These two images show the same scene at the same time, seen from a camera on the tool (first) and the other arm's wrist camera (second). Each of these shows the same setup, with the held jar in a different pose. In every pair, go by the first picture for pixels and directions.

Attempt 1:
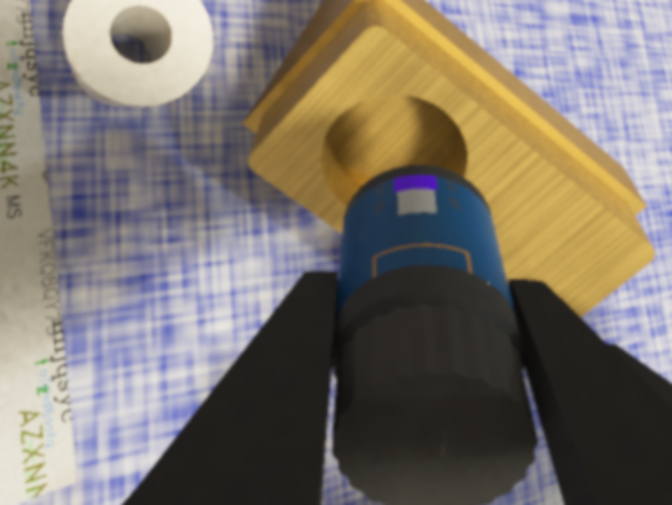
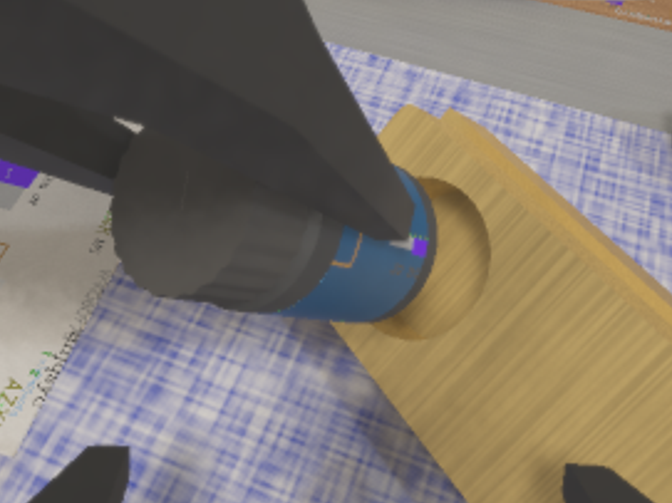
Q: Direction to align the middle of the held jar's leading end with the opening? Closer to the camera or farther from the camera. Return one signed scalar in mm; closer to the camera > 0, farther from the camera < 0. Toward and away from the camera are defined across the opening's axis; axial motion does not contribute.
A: 0.5
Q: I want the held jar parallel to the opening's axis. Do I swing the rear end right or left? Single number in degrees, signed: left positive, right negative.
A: 0
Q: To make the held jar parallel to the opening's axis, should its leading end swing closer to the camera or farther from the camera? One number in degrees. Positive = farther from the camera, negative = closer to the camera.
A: 1

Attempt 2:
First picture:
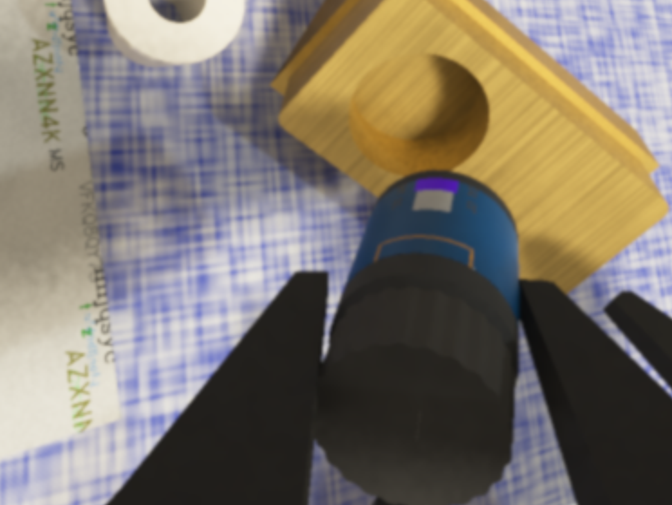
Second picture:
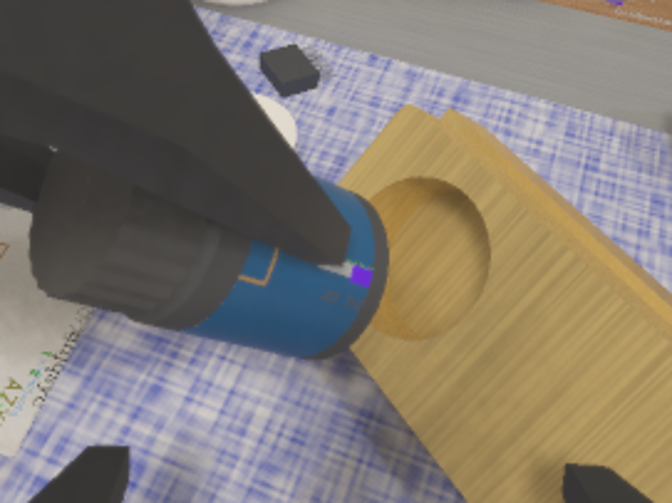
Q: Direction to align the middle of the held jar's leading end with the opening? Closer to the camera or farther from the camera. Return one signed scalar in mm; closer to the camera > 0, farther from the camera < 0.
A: 7.9
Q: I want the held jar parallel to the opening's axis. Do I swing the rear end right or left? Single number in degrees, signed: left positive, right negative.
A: -10
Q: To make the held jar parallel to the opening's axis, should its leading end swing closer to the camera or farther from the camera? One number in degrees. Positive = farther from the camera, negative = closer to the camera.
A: -7

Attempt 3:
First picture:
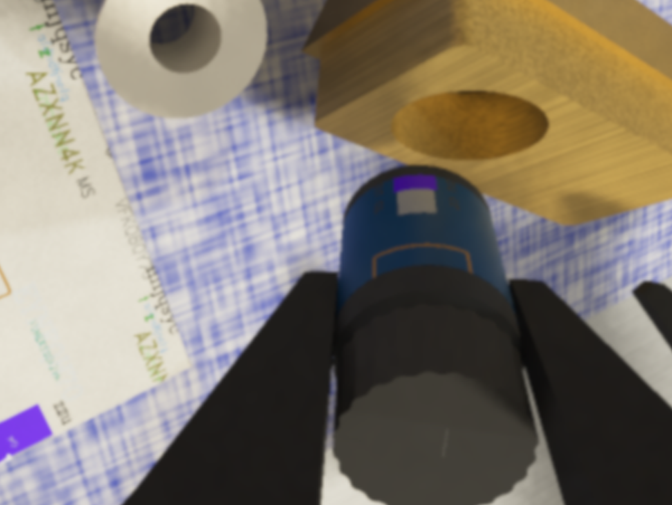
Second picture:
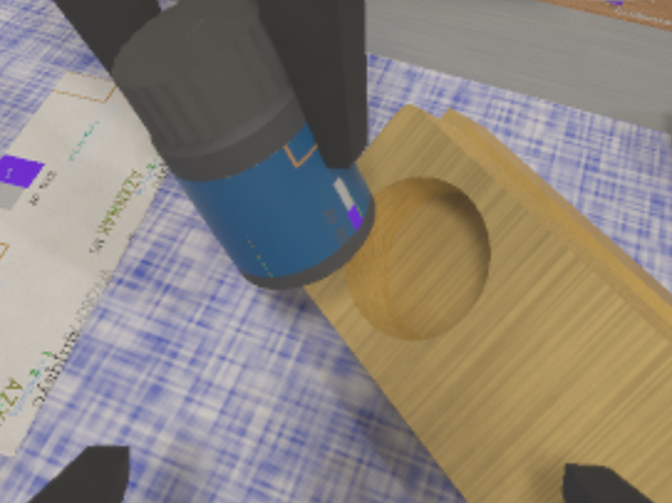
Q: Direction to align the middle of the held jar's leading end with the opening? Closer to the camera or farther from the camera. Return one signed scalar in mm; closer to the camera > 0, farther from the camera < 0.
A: -1.5
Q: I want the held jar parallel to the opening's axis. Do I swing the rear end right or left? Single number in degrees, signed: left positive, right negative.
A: 4
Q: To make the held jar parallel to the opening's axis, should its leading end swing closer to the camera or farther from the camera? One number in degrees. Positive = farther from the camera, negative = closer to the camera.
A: -34

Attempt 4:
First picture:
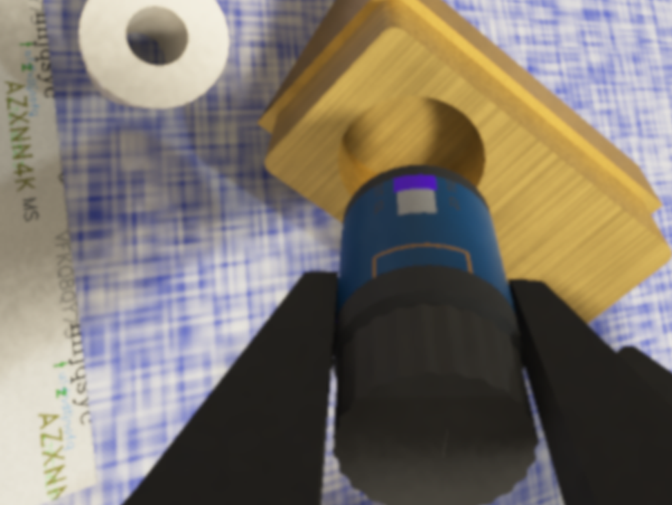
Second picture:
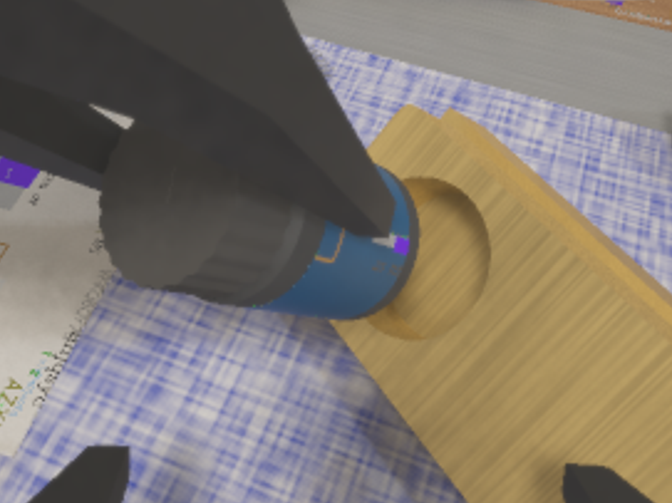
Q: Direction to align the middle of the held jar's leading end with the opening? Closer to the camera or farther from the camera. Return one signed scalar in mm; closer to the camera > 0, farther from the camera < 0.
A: 0.0
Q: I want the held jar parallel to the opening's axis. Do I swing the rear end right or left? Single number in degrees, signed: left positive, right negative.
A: 0
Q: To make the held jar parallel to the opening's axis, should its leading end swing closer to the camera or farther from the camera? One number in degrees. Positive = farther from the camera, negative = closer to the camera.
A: 0

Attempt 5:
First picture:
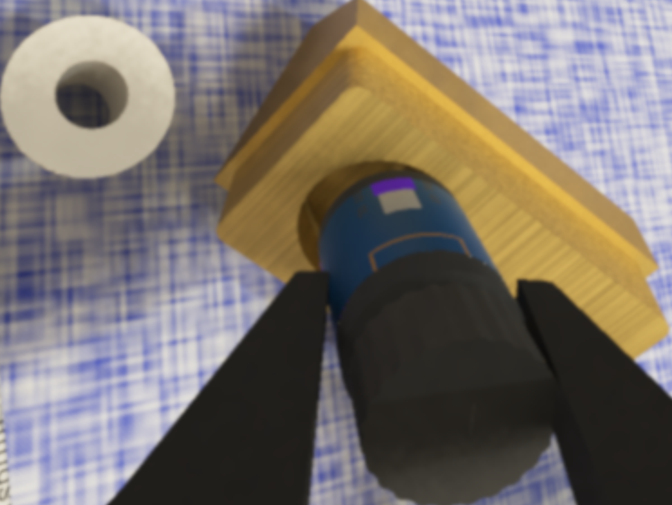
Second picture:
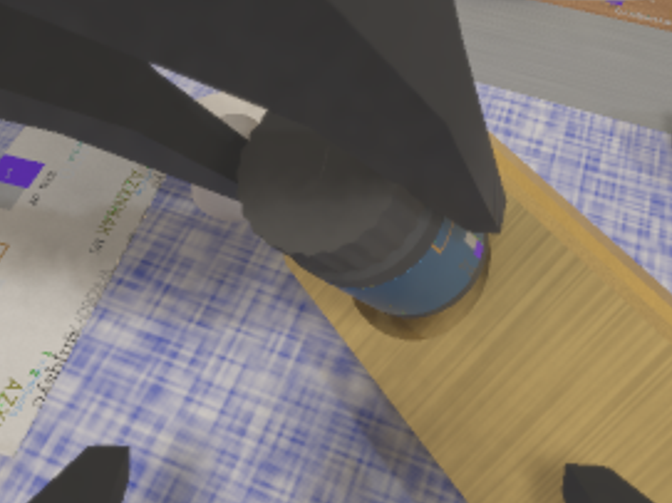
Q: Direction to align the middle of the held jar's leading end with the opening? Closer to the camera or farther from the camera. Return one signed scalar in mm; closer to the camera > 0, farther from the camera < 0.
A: -1.7
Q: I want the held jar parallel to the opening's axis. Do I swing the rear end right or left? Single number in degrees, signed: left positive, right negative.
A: 10
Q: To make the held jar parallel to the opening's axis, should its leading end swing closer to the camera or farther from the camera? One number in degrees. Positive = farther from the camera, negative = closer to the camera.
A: -7

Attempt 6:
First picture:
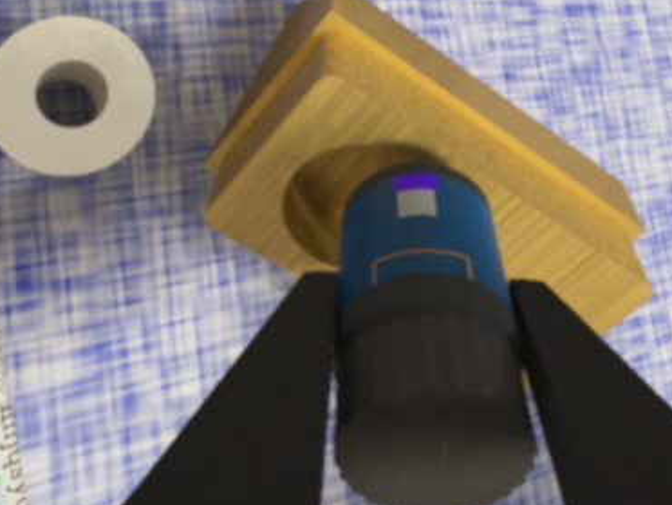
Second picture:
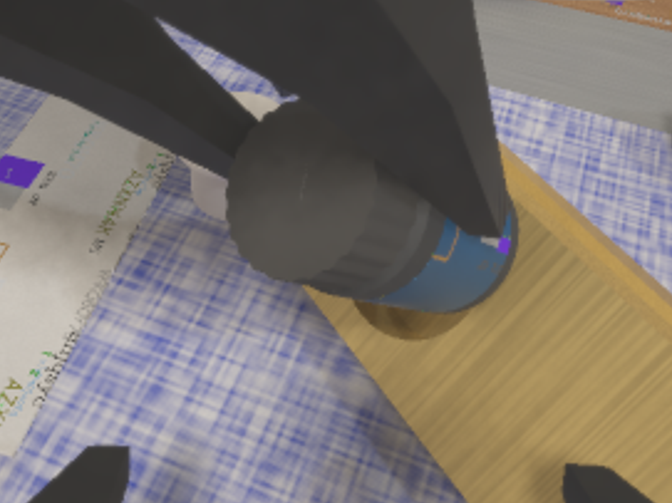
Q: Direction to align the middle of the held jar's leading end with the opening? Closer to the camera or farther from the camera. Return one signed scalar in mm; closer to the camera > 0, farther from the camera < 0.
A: -3.7
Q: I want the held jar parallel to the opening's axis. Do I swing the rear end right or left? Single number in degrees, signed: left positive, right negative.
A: 0
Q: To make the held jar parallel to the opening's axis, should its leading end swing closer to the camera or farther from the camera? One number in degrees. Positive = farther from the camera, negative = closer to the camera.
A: 0
